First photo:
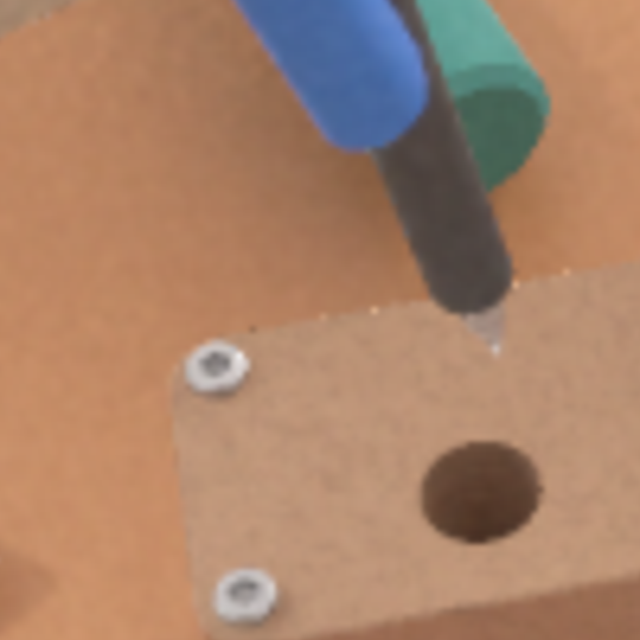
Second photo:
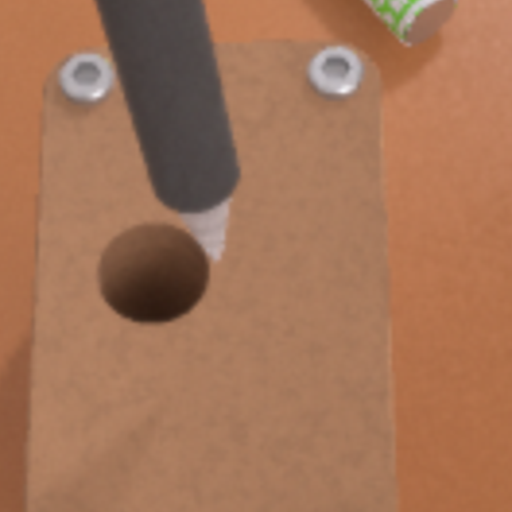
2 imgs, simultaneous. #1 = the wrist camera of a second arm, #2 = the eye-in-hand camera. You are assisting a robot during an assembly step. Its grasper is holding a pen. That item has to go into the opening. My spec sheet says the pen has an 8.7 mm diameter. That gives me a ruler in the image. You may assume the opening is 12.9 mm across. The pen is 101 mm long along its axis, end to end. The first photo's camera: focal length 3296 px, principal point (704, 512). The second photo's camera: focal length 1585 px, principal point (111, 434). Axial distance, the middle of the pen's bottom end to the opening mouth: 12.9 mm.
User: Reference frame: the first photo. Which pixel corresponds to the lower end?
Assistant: (499, 351)
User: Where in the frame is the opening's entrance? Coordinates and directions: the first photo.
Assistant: (480, 491)
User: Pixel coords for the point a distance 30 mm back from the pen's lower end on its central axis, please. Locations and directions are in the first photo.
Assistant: (438, 194)
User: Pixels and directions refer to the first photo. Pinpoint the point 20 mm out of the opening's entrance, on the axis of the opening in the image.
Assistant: (457, 376)
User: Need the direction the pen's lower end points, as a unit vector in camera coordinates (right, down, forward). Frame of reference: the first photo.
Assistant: [0.13, 0.44, 0.89]
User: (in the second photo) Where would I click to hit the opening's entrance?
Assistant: (153, 272)
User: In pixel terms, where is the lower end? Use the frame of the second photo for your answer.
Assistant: (216, 257)
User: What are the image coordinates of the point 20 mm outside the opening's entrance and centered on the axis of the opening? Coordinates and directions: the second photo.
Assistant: (141, 187)
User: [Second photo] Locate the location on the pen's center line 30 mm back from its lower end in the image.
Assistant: (169, 78)
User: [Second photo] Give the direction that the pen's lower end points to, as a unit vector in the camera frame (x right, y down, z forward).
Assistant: [0.20, 0.43, 0.88]
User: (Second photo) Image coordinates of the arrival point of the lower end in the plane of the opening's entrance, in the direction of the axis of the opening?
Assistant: (219, 308)
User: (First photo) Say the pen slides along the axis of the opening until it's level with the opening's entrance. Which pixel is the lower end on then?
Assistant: (512, 426)
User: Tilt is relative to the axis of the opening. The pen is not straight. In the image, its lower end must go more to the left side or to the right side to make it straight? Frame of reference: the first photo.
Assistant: left
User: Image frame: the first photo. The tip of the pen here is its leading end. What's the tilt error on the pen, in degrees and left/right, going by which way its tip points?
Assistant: 6° right
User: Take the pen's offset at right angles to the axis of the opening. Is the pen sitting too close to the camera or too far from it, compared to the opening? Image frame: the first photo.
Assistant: Too far
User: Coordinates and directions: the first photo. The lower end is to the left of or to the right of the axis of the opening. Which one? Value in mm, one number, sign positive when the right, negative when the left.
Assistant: +4.5
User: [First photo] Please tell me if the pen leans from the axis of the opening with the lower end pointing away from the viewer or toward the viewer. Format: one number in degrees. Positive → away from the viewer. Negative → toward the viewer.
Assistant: +7
